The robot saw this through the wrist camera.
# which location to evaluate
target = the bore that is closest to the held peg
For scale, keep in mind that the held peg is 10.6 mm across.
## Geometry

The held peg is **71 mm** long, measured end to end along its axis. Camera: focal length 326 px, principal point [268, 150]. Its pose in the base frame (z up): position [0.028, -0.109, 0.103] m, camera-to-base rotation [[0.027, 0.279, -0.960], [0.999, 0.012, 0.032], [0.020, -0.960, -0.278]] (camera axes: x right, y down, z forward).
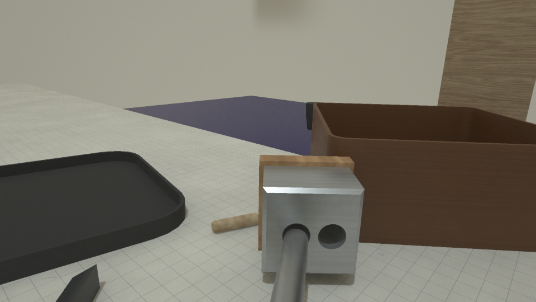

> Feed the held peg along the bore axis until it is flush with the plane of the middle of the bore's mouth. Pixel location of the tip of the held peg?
[296, 237]
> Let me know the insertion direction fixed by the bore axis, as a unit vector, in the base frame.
[-1.00, 0.03, 0.00]
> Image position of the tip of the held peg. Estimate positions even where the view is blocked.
[296, 238]
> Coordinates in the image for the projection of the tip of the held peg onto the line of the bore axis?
[296, 237]
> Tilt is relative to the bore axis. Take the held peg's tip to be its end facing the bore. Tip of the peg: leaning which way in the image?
Right
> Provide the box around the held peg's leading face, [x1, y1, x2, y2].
[286, 229, 306, 247]
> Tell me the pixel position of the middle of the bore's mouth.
[296, 236]
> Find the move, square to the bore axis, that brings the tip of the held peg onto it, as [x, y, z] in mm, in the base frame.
[0.0, 0.0, 0.8]
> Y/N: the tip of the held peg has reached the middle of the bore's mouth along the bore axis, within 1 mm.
yes
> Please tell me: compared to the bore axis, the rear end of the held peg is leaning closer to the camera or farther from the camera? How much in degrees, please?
closer, 2°
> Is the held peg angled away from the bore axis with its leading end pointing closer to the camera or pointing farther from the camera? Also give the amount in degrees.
farther, 2°
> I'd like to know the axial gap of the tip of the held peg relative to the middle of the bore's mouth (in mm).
0.8 mm
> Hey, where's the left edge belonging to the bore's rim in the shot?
[282, 237]
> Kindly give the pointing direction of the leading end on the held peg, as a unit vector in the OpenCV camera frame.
[0.16, -0.26, 0.95]
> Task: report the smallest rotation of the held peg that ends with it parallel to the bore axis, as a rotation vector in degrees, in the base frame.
[0, 1, 9]
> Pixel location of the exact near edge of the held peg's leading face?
[295, 229]
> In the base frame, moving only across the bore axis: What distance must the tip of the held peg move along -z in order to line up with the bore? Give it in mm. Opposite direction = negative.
-0.8
